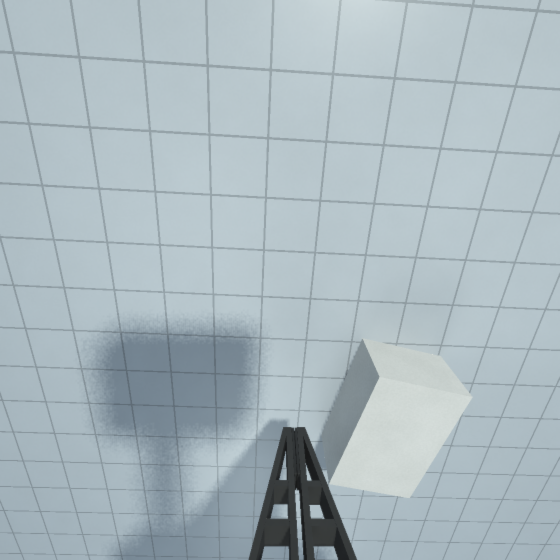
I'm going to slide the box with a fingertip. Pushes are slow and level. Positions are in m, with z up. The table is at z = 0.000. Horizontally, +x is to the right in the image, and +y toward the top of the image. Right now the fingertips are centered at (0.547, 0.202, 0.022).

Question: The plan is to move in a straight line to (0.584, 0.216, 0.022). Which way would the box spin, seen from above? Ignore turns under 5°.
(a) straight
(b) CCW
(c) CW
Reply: c

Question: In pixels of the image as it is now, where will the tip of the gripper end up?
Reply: (383, 407)

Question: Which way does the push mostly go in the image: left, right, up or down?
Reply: right

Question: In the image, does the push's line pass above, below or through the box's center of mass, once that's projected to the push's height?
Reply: Above it

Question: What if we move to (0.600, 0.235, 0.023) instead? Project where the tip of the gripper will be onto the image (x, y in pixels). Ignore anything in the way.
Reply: (432, 371)
